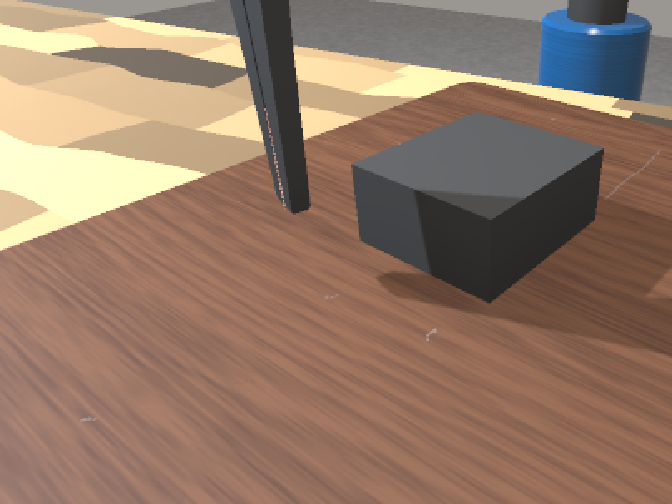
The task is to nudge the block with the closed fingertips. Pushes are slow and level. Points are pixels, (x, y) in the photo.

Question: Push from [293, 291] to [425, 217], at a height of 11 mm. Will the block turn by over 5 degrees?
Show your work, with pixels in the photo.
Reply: In the photo, it goes mostly right.
The center of mass is at [482, 194]. Projected to the push's height, it's at [482, 205].
The push's line passes above the center of mass.
Pushing right, above the center of mass, turns it clockwise.
Answer: Yes
